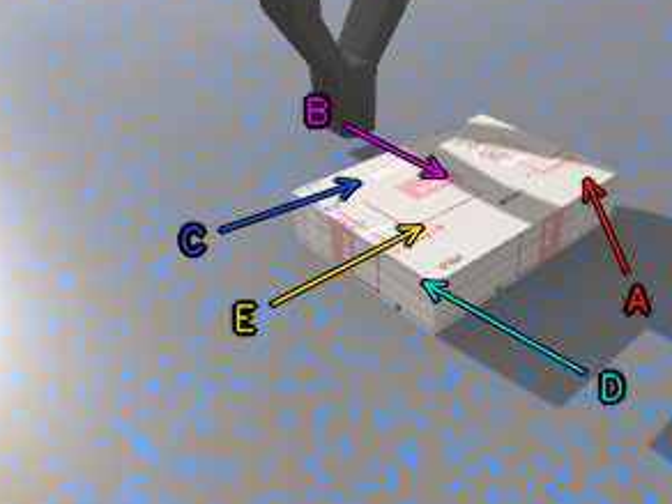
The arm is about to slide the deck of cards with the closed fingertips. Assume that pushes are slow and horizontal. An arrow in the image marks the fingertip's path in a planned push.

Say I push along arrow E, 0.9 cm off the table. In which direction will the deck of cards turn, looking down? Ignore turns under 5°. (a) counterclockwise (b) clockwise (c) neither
c
